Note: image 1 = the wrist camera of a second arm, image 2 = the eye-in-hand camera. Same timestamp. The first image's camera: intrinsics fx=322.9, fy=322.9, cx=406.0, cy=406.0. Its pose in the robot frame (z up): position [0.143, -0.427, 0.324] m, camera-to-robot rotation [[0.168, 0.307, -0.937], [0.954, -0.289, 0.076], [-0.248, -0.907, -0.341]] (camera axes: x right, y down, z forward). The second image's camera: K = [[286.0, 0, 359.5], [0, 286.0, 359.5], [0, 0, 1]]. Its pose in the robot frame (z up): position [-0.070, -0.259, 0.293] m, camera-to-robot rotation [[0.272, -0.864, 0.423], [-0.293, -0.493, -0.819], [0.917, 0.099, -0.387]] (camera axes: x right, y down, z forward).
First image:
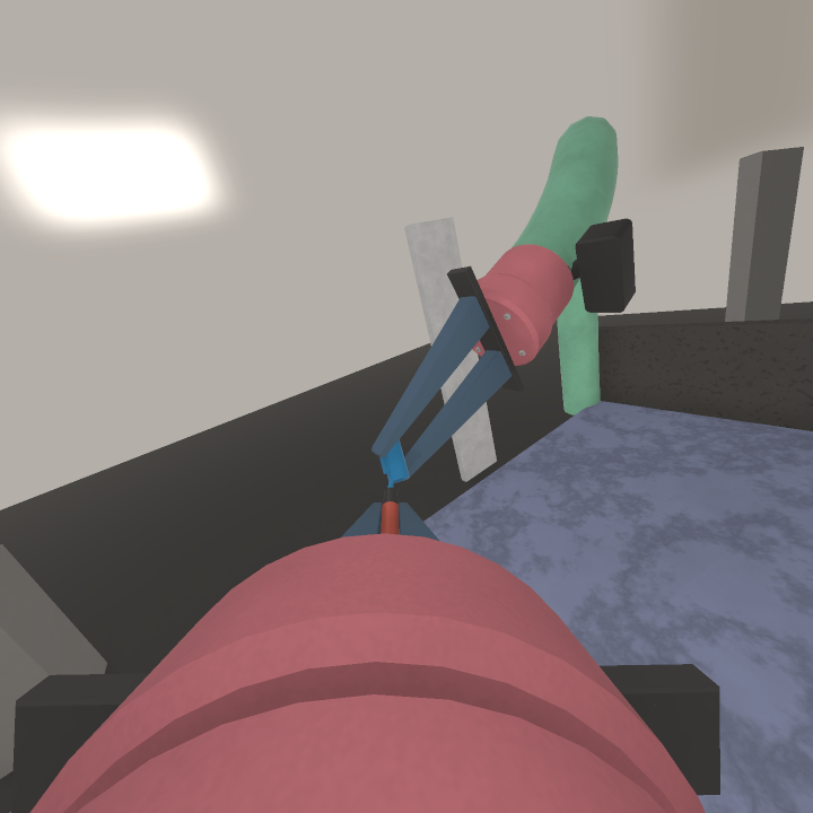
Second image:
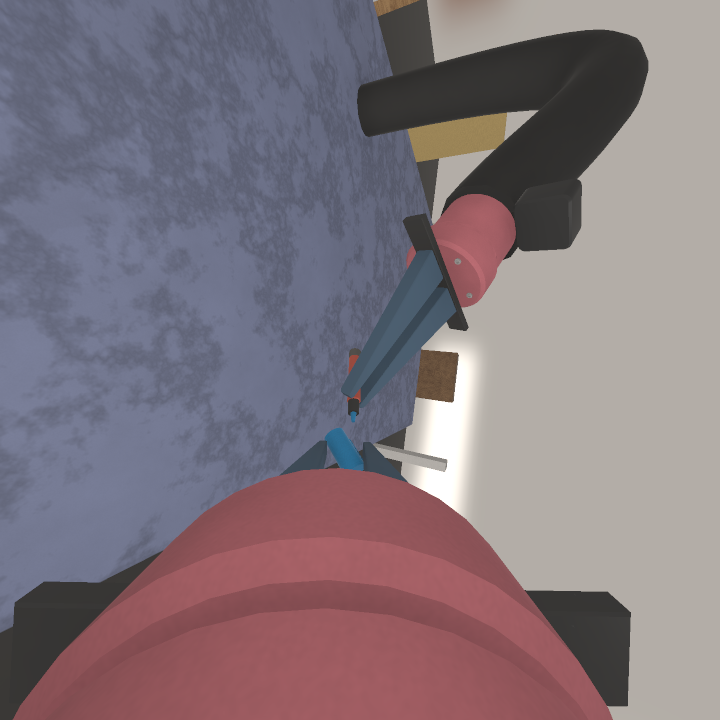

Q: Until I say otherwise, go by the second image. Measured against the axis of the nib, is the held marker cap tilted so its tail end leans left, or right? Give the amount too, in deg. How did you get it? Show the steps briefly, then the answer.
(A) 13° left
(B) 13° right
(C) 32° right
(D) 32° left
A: Leading end at (333, 434)
20 mm back along its center line: (348, 460)
If it were straight, that would be at (331, 464)
The difference has a component of 17.5 px right
At about 1.67 px/mm, that's 17.5 / 1.67 = 10.5 mm
Its tail end leans asin(10.5 / 20) = 32° that way, so its leading end points left
So: C

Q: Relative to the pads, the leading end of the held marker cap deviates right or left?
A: Left

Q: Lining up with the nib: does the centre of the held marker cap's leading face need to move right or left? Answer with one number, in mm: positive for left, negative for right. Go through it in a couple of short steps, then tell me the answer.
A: Leading end at (333, 434), nib at (353, 421)
Gap along the axis ≈ 9.6 mm
Pushed straight on, it lands at (334, 421)
Its miss has a component of 18.4 px left
Scale that way ≈ 1.5 px/mm
Offset = 18.4 / 1.5 = 12.3 mm
So: -12.3
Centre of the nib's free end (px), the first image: (390, 482)
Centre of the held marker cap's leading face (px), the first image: (399, 480)
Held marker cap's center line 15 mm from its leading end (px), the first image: (393, 458)
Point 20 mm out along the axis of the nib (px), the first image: (391, 456)
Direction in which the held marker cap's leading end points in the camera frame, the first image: [0.27, 0.90, -0.34]
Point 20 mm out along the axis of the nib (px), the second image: (352, 449)
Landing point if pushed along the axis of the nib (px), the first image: (399, 492)

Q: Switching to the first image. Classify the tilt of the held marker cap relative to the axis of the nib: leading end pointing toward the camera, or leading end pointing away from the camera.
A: Away
